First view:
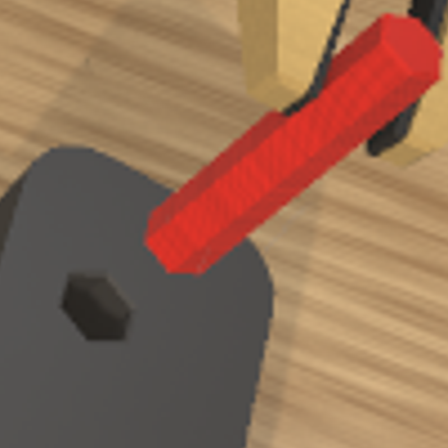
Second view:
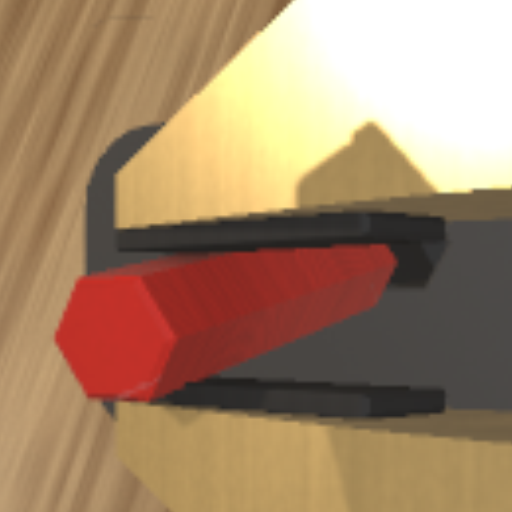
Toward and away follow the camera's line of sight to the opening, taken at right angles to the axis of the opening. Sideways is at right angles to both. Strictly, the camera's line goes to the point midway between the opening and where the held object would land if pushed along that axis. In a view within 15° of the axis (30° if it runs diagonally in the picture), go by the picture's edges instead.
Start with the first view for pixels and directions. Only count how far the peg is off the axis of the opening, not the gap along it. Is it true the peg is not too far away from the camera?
No
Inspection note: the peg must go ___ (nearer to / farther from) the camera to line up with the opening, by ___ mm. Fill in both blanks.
Nearer to, 1.7 mm
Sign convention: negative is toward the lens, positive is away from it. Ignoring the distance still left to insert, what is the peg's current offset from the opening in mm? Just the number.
1.7
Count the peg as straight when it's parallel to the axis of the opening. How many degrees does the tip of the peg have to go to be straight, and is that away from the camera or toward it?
5°, away from the camera
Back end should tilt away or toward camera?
toward
